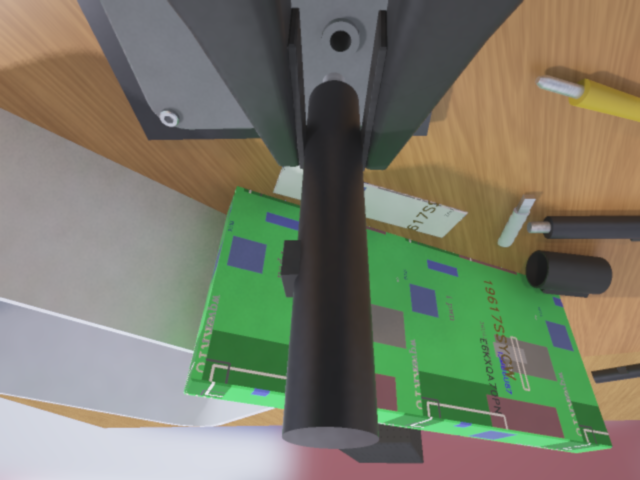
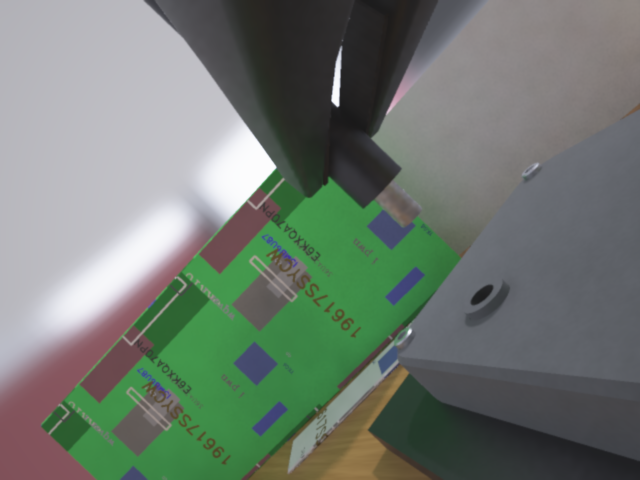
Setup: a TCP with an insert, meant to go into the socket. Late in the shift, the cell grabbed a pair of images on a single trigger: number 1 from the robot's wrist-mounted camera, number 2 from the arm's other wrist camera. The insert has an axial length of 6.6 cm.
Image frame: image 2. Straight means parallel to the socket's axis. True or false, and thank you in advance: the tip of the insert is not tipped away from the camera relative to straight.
False
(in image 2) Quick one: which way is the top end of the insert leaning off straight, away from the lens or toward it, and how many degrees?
Toward the lens, 2°
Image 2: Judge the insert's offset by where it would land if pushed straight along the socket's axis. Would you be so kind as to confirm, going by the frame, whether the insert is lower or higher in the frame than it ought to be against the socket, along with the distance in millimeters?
Higher, 1.3 mm
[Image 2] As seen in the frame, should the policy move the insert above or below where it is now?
Below
